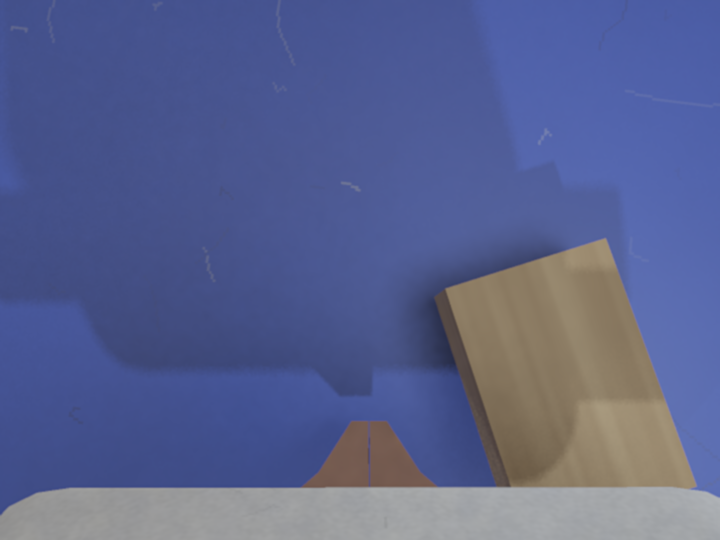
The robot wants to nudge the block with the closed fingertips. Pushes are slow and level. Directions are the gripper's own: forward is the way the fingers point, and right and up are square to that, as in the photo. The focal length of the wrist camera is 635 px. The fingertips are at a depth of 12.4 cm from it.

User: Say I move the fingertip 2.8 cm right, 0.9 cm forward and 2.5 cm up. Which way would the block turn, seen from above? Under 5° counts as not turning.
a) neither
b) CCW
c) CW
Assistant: c

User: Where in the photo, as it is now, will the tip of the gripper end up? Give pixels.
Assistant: (507, 303)
